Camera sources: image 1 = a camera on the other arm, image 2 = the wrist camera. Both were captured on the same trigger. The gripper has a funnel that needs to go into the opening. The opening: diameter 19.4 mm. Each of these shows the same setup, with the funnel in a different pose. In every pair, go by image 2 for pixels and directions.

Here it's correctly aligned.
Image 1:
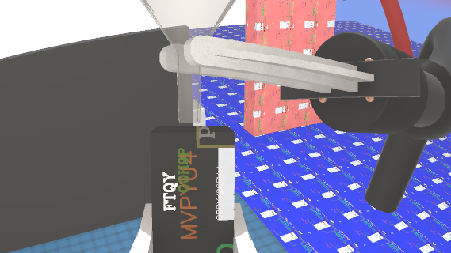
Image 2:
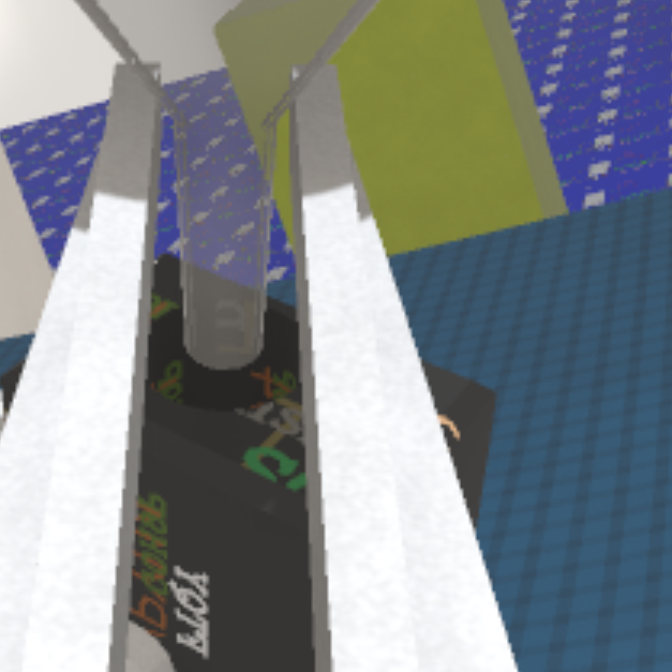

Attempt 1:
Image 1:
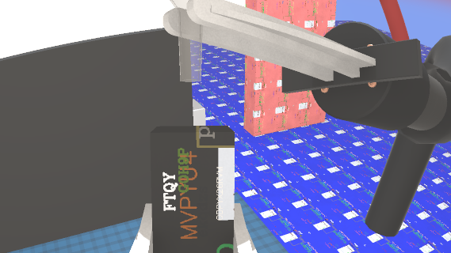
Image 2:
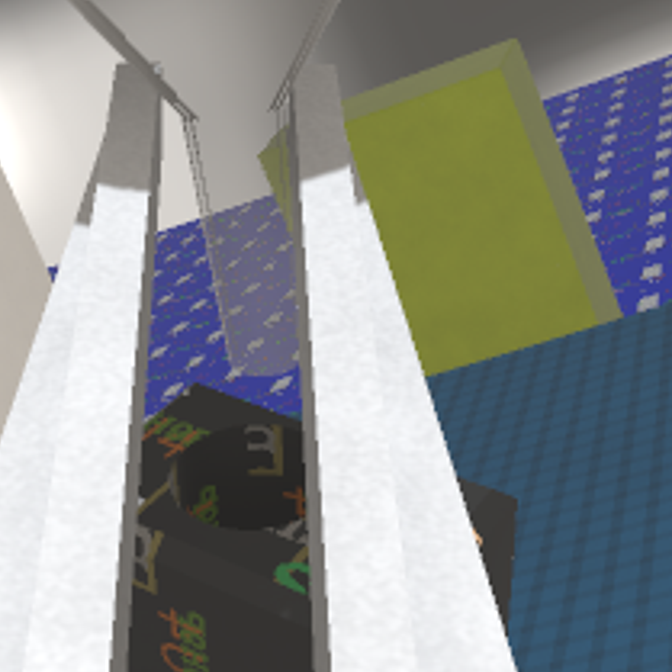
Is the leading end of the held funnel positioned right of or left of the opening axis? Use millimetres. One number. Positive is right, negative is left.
+2.3
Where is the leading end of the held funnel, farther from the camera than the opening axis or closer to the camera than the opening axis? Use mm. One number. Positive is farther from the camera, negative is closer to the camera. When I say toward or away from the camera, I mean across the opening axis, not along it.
-2.4
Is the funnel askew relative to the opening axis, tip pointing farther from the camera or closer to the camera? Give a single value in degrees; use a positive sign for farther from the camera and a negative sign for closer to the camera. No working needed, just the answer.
-2.7
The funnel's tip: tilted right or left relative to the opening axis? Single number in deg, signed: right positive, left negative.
+4.3
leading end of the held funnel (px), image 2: (267, 355)
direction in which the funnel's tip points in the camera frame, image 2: [0.14, 0.93, 0.33]
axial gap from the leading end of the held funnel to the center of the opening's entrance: 18.3 mm

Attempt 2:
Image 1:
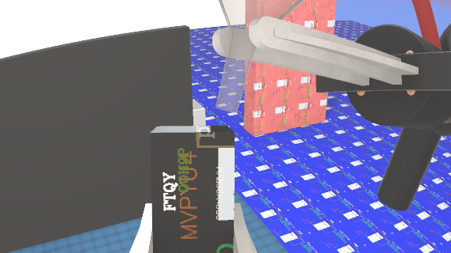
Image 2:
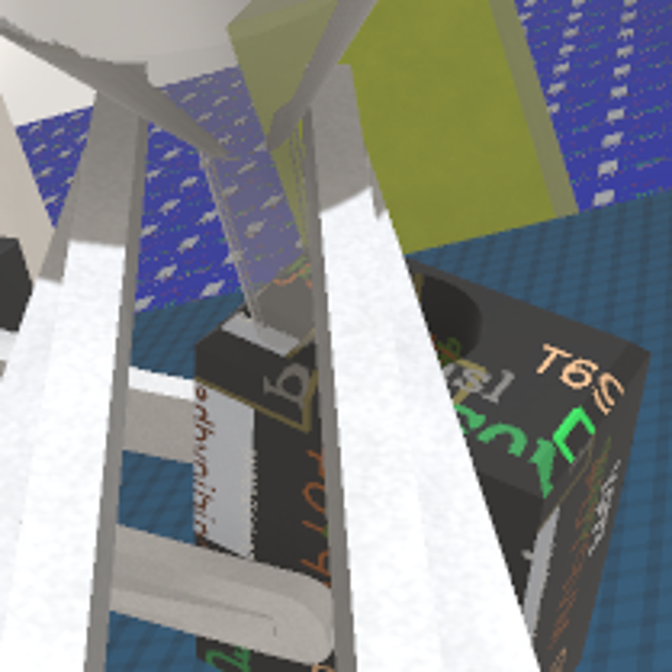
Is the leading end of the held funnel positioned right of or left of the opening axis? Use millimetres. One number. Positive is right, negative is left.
-12.6
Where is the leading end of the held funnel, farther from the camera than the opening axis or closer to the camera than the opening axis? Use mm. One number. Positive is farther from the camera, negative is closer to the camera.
-8.8
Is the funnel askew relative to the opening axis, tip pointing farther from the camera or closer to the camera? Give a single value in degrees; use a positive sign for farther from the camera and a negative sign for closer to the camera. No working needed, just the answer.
+10.7
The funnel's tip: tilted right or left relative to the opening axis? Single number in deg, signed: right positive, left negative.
+10.1
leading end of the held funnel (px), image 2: (291, 321)
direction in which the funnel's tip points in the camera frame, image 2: [0.20, 0.79, 0.58]
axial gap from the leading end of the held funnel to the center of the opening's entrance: 5.7 mm

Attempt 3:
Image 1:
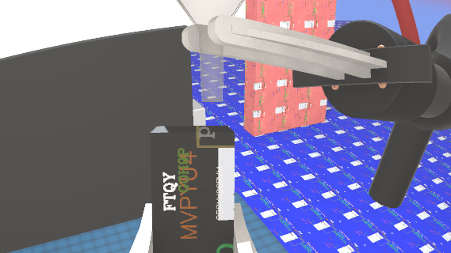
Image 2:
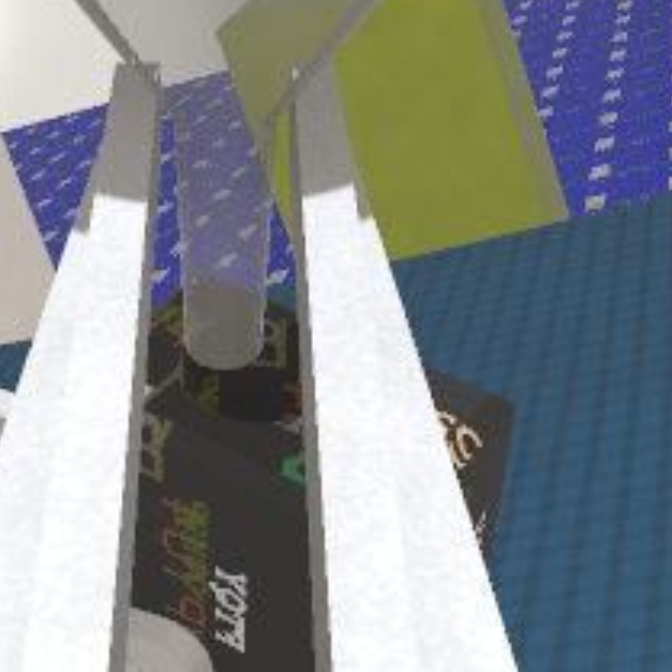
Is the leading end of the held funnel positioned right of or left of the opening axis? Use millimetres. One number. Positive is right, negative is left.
-4.2
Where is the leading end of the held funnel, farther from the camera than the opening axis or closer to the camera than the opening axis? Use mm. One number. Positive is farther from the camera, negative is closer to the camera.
-8.1
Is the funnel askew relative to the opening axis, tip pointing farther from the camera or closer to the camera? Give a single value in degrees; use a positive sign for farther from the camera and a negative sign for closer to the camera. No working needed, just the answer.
0.0
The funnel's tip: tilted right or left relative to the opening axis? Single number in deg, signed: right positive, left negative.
0.0
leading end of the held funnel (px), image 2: (223, 345)
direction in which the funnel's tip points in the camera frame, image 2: [0.01, 0.89, 0.45]
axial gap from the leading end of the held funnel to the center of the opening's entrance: 9.9 mm

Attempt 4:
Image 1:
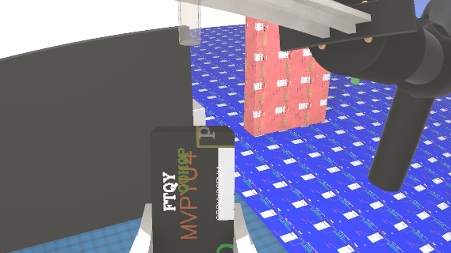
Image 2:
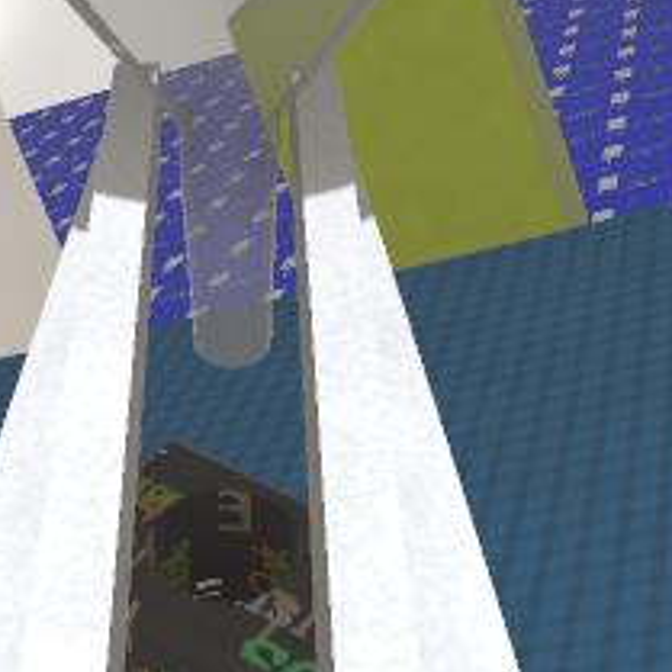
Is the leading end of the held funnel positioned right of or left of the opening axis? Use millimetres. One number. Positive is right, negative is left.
+1.3
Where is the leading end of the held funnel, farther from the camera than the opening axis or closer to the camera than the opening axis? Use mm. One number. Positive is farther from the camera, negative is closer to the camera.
-1.4
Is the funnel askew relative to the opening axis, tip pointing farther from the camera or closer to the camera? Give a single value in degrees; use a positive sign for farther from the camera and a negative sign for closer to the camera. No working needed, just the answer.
-0.1
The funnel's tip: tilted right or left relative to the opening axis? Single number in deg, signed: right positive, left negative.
+0.4
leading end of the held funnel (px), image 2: (232, 343)
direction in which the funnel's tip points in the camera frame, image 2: [0.03, 0.88, 0.47]
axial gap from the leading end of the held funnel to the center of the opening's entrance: 33.8 mm
